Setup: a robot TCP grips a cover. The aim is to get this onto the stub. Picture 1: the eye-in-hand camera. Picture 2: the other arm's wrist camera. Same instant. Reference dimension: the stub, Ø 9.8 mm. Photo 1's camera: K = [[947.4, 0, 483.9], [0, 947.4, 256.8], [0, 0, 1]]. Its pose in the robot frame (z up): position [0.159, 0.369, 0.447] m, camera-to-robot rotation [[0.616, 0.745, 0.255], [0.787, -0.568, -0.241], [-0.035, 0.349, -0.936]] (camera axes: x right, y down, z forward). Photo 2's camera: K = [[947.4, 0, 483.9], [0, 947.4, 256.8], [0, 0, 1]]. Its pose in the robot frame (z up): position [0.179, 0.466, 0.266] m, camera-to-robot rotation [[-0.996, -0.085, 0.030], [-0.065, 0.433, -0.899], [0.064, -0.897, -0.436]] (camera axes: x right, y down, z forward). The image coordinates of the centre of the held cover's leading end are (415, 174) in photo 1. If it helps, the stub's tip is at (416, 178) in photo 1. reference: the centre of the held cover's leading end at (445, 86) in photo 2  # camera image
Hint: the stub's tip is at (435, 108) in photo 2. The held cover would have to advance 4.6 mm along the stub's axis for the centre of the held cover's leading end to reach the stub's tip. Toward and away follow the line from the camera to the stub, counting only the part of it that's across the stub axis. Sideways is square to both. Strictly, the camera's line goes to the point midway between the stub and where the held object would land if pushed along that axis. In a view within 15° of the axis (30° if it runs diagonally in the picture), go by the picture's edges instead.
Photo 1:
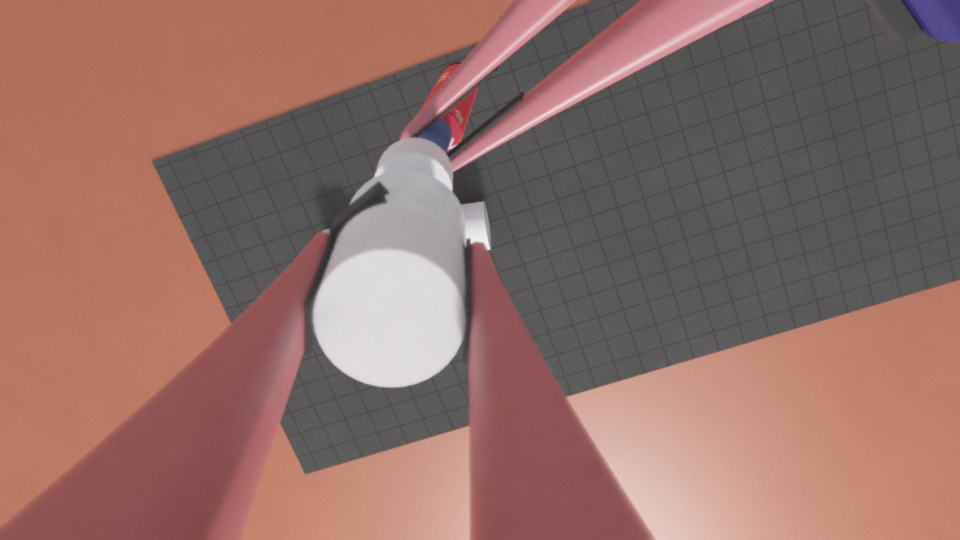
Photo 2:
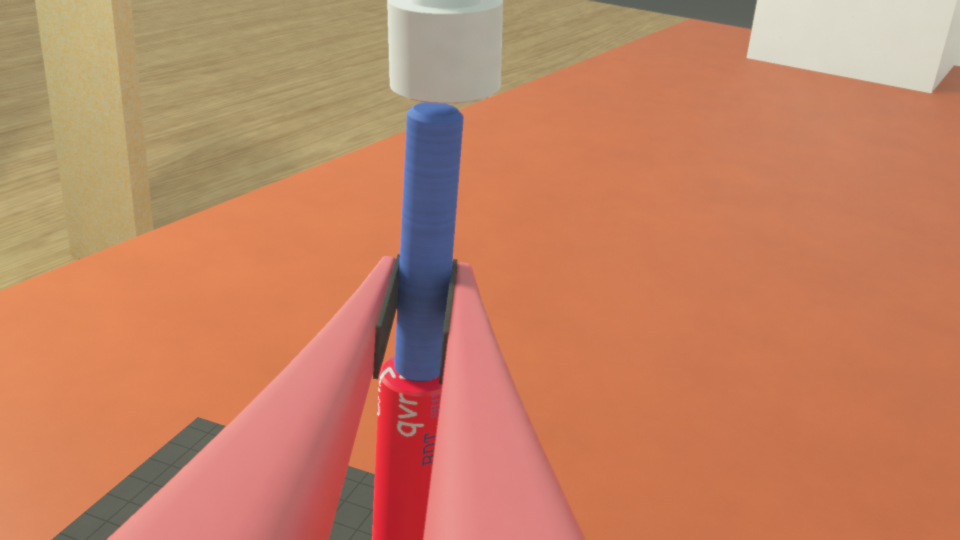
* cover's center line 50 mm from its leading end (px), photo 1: (402, 245)
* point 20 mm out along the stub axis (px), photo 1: (406, 200)
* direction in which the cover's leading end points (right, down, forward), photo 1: [-0.02, -0.36, 0.93]
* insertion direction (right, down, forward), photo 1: [0.05, -0.33, 0.94]
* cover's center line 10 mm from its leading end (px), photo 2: (445, 27)
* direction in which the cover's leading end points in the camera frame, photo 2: [-0.02, 0.88, 0.47]
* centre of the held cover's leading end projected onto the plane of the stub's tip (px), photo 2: (443, 112)
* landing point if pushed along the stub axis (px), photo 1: (417, 169)
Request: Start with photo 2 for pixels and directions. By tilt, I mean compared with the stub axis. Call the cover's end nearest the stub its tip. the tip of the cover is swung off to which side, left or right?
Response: right
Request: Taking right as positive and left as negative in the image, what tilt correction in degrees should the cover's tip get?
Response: -4°
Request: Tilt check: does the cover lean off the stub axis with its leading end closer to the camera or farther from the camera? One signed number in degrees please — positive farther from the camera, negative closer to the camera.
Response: 2
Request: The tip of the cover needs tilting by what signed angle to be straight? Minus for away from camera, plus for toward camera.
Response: +2°
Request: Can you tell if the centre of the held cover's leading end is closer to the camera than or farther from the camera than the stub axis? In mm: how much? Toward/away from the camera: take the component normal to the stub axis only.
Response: closer, 2 mm
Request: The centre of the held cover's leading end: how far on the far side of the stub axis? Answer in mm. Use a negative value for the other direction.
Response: -2
